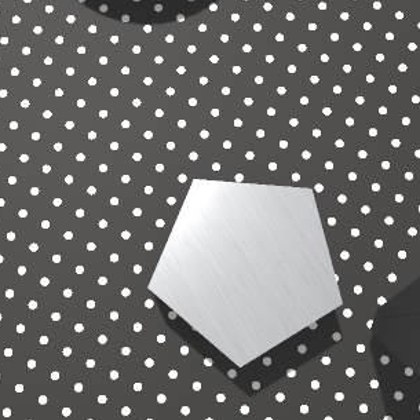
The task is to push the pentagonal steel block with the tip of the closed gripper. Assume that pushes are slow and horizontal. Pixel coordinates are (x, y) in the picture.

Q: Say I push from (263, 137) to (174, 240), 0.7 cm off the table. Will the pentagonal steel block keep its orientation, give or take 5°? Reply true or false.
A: false
